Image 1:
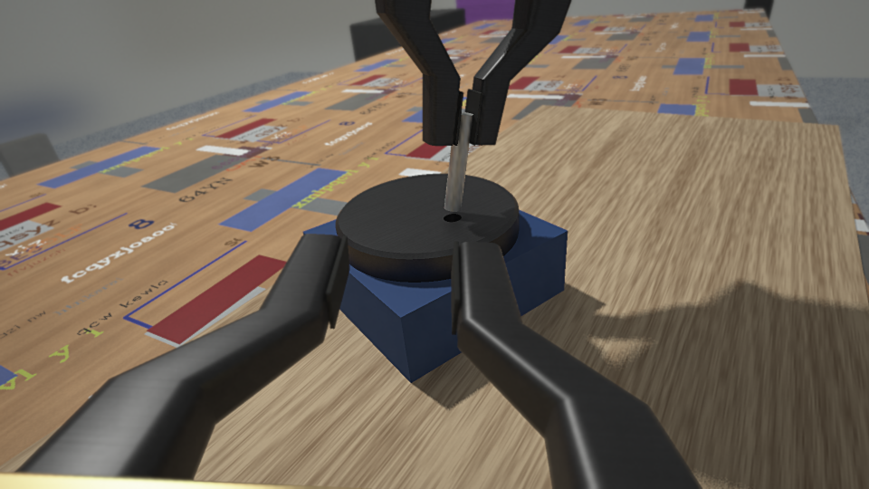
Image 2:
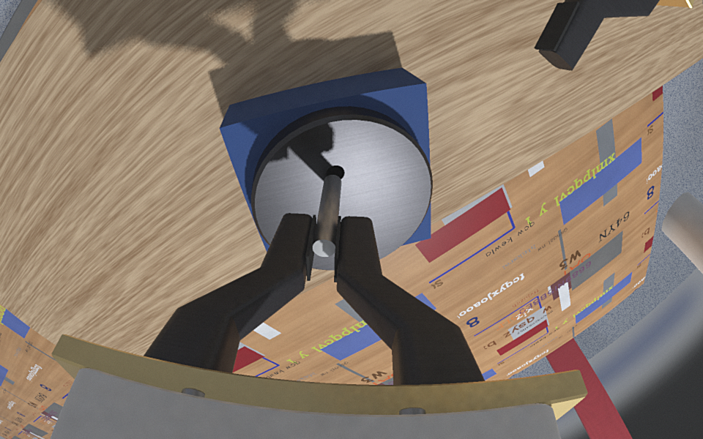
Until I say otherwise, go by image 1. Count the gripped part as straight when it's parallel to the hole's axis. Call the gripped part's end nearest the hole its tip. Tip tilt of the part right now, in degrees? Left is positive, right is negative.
+11°
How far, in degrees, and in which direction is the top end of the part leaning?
11° to the right
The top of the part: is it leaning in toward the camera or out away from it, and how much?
Out away from the camera, 6 degrees
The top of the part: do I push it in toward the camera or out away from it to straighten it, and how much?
In toward the camera, 6 degrees
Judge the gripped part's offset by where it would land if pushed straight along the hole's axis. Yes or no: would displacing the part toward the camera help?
Yes
